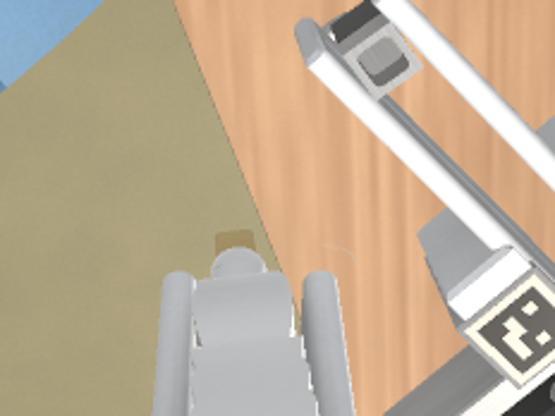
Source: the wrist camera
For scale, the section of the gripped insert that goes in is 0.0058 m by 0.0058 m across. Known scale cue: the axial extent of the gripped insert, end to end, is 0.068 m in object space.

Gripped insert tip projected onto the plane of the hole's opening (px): (236, 218)
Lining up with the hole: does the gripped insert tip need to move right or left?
Right
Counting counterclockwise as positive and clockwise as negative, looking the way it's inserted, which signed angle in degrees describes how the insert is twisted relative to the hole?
-31°
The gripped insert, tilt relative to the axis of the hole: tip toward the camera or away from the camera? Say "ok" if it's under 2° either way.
ok
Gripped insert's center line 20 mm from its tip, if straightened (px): (234, 313)
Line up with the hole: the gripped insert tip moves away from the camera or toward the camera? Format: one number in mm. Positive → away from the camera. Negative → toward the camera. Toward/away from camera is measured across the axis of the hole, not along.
-20.7
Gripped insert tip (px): (235, 248)
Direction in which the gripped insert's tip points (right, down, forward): [-0.04, -0.25, 0.97]
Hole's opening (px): (383, 61)
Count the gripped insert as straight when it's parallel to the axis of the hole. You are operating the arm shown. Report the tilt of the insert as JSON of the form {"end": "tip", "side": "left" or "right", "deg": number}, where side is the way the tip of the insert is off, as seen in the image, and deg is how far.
{"end": "tip", "side": "left", "deg": 3}
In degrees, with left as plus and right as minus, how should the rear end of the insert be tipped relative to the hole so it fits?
+3°
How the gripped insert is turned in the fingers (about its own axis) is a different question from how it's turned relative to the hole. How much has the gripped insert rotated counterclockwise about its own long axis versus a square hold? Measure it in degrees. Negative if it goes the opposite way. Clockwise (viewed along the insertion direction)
6
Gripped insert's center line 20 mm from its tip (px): (243, 313)
